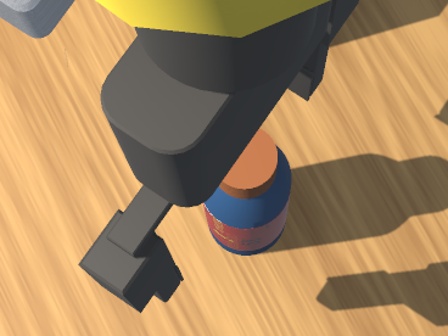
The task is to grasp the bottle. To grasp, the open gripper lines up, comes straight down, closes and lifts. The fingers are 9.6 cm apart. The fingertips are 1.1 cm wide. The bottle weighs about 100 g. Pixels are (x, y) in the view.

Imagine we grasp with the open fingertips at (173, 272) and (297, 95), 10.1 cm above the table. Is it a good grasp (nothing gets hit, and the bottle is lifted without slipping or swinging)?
Yes
